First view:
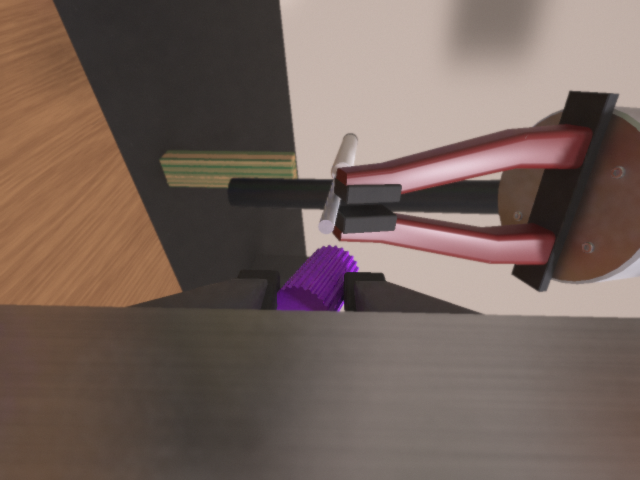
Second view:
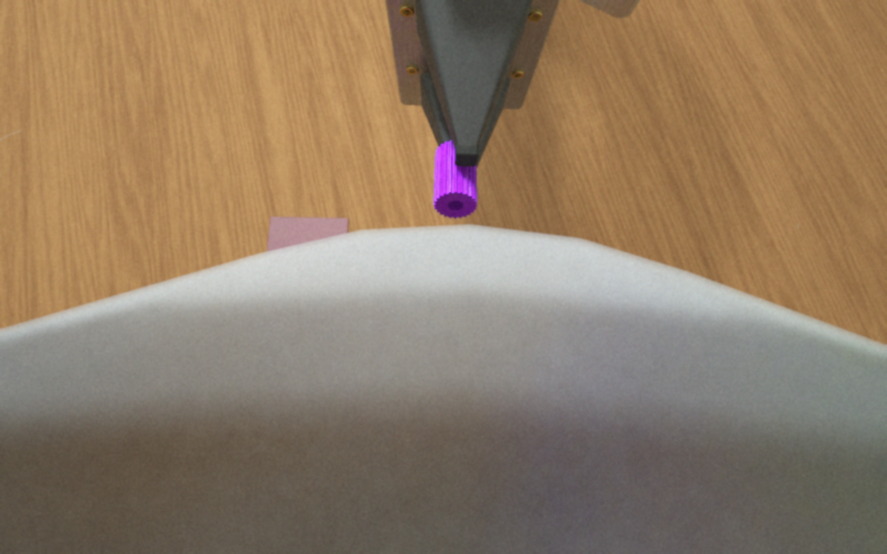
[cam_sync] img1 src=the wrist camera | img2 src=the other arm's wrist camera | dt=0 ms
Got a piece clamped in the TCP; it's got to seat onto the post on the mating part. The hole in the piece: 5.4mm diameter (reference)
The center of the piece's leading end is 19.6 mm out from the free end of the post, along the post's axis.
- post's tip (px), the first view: (325, 227)
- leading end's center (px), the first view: (334, 268)
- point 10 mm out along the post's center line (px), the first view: (322, 239)
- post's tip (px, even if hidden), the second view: (466, 265)
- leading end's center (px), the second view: (455, 205)
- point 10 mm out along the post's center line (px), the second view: (466, 237)
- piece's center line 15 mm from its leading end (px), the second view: (455, 171)
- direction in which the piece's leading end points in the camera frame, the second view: [-0.02, 0.87, -0.49]
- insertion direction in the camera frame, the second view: [-0.03, 0.97, -0.25]
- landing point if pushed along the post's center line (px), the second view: (454, 261)
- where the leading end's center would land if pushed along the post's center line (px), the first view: (339, 239)
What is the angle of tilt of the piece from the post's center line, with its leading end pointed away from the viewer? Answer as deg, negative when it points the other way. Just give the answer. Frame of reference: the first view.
-3.1
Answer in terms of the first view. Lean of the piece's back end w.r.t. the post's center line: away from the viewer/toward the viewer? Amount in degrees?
away, 3.1 degrees
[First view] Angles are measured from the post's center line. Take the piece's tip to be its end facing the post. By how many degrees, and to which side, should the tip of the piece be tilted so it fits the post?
14.4° to the left
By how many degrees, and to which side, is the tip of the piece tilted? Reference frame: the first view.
14.4° to the right
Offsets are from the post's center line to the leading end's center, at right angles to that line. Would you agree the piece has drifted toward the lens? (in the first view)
No
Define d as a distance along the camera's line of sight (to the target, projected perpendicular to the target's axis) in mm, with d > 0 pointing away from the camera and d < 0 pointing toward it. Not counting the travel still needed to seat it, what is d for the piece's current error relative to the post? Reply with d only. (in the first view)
3
